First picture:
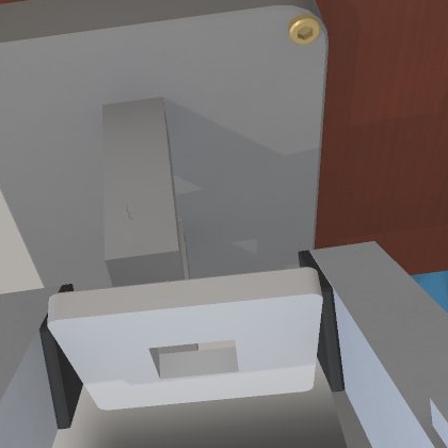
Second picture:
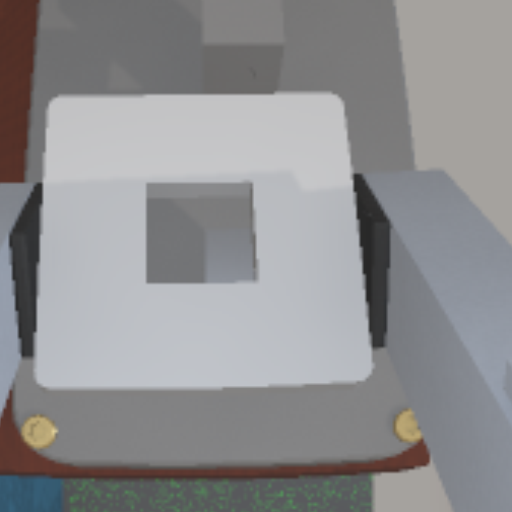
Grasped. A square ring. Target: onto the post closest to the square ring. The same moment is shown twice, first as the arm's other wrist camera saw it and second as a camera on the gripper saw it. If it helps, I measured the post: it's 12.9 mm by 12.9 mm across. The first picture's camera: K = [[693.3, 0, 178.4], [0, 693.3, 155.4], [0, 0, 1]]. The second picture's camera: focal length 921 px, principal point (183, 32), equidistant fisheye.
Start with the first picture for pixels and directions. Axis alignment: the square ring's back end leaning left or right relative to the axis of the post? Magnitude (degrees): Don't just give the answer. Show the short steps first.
Leading end at (193, 334)
10 mm back along its center line: (198, 394)
If it were straight, that would be at (200, 392)
The difference has a component of 2.1 px left
At about 6.36 px/mm, that's 2.1 / 6.36 = 0.3 mm
Its back end leans asin(0.3 / 10) = 2° that way, so its leading end points right
=> Left, 2°
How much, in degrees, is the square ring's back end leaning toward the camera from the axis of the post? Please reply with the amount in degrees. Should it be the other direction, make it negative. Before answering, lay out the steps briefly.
Leading end at (193, 334)
10 mm back along its center line: (198, 394)
If it were straight, that would be at (200, 392)
The difference has a component of 2.5 px away from the camera
At about 2.79 px/mm, that's 2.5 / 2.79 = 0.9 mm
Its back end leans asin(0.9 / 10) = 5° that way, so its leading end points toward the camera
=> -5
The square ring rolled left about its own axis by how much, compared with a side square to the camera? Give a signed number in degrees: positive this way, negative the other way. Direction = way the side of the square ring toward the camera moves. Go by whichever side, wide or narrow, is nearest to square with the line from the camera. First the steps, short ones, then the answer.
Across its leading end, its midline runs from (77, 346) to (312, 322)
Square to the camera, that would run from (75, 343) to (312, 326)
So it's rolled about 4° left
=> +4
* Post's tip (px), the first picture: (146, 276)
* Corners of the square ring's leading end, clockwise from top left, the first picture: (46, 292), (317, 264), (308, 367), (100, 387)
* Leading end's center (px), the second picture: (199, 245)
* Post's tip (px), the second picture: (251, 272)
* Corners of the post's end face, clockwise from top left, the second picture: (204, 229), (295, 227), (299, 315), (205, 317)
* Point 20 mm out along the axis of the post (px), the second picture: (258, 229)
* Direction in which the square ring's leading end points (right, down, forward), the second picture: [-0.01, 0.57, 0.82]
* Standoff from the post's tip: 12.4 mm
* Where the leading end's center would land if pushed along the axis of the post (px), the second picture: (200, 269)
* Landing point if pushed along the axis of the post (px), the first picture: (186, 272)
